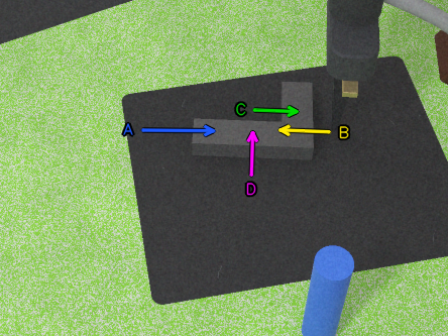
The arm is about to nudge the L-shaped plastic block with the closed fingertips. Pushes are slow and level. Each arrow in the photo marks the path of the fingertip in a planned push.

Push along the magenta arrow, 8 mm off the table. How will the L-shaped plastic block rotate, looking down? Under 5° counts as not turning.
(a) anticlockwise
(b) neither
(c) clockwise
c
